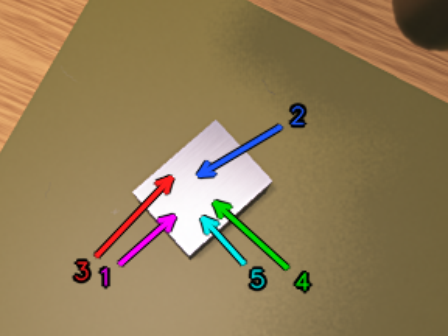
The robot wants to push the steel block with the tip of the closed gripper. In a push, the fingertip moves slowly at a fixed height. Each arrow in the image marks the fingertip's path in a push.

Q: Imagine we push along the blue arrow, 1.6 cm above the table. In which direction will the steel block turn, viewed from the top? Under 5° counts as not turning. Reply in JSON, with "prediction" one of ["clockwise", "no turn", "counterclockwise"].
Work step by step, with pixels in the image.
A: The push goes from (279, 127) to (199, 174).
In the image, it goes mostly left.
The center of mass is at (202, 192).
The push's line passes above the center of mass.
Pushing left, above the center of mass, turns it counterclockwise.
Answer: {"prediction": "counterclockwise"}
